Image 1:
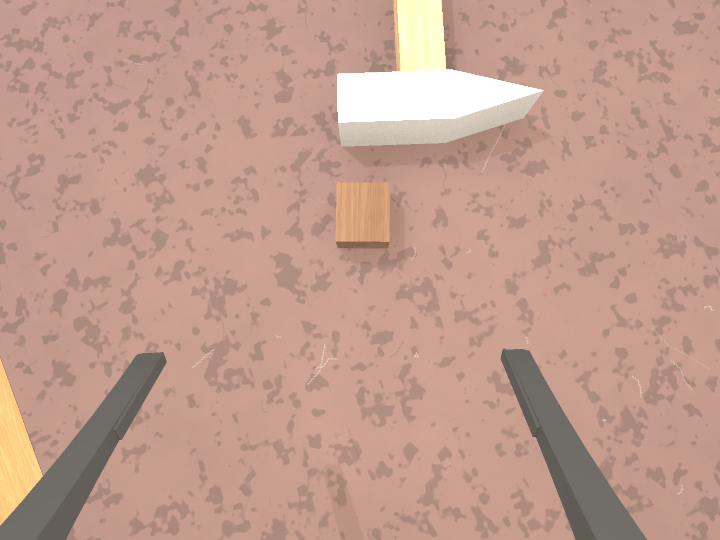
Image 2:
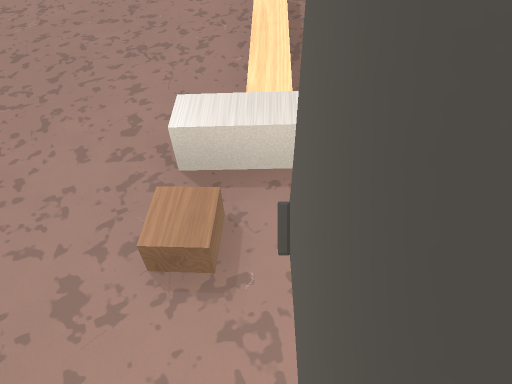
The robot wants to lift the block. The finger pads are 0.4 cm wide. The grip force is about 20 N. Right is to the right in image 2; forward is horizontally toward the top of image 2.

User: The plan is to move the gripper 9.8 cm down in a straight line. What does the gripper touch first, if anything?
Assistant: The table
